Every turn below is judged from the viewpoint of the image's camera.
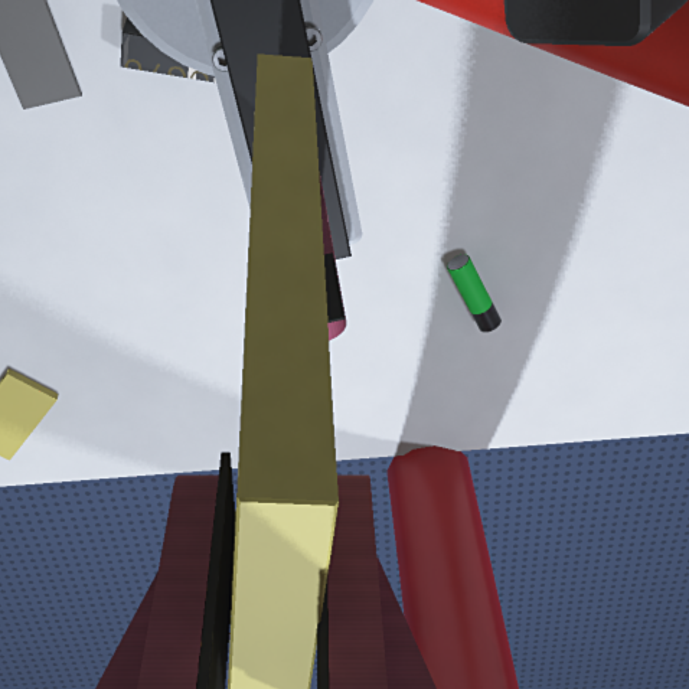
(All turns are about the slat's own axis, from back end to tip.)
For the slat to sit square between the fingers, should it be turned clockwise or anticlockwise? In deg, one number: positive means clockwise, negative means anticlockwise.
-5

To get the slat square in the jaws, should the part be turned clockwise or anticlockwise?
Anticlockwise
